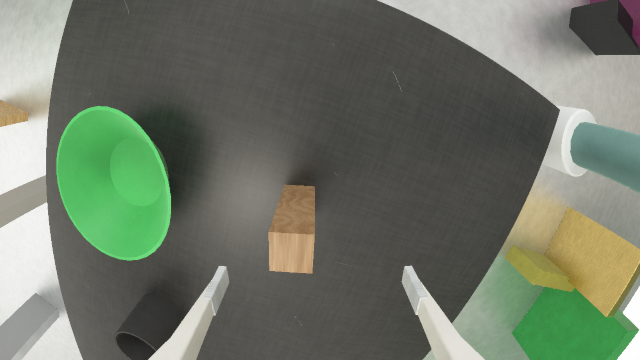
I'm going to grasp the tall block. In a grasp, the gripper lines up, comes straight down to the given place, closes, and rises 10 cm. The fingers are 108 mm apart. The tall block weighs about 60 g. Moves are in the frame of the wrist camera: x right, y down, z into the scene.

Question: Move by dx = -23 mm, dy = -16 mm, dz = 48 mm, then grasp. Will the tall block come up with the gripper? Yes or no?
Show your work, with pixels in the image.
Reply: Open fingertips: [218, 233] and [357, 235]
Their height above the table: 79 mm
Way in: clear.
The fingers overlap it by 25 mm from their tips.
Width at the pads: 32 mm
Once gripped, the pads press on it head-on.
Weight: about 60 g
Center of mass: [295, 221], 1 mm horizontally from the middle of where it's gripped
The pads can hold that.
Answer: Yes

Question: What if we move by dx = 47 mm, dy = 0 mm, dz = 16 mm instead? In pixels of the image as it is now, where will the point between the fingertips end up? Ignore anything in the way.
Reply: [386, 267]

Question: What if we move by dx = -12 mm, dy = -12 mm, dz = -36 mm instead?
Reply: [287, 278]

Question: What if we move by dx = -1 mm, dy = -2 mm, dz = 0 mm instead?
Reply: [313, 274]

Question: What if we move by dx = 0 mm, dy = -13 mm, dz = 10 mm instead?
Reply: [315, 252]
